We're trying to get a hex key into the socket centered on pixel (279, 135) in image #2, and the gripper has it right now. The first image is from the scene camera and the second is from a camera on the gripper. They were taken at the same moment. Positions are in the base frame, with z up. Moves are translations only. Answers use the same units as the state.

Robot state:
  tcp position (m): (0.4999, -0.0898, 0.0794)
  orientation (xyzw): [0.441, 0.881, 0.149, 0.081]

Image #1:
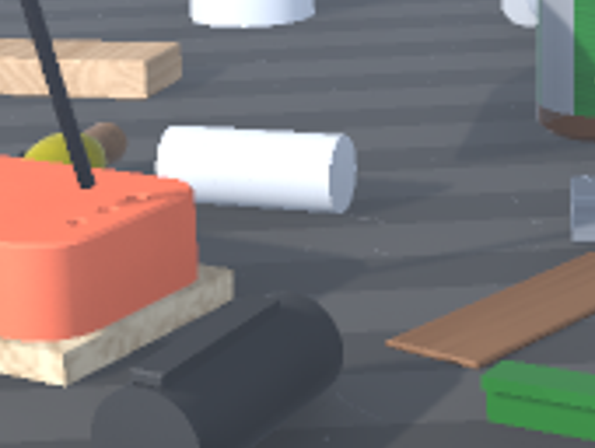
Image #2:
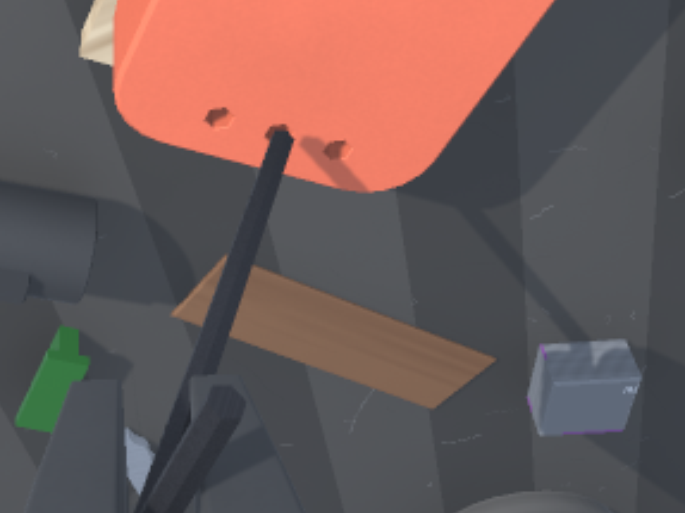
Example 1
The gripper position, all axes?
(0.4999, -0.0898, 0.0794)
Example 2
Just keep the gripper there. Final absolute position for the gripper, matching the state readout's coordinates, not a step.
(0.4999, -0.0898, 0.0794)
